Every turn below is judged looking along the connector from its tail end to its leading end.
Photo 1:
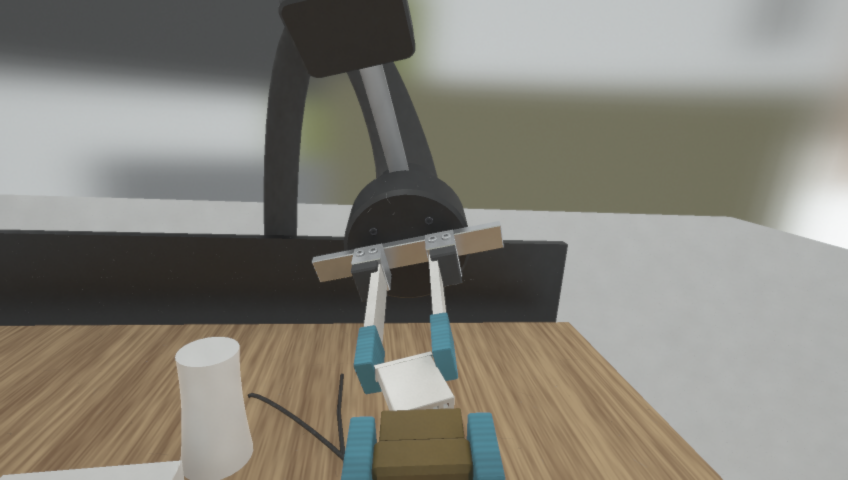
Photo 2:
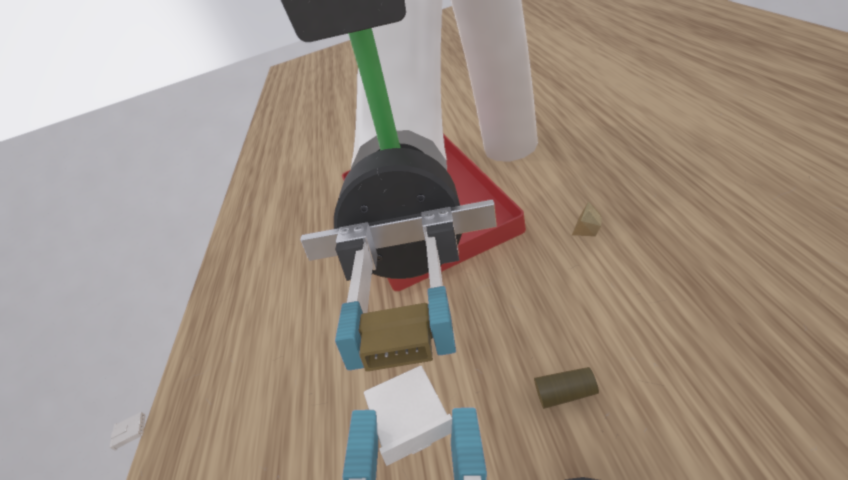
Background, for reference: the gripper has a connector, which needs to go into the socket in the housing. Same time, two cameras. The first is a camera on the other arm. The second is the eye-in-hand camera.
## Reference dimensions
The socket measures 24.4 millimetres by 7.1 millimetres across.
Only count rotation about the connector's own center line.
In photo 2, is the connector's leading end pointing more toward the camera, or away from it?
away
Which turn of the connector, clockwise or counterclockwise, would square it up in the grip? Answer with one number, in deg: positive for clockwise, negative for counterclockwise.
13
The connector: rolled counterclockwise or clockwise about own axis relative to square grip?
counterclockwise
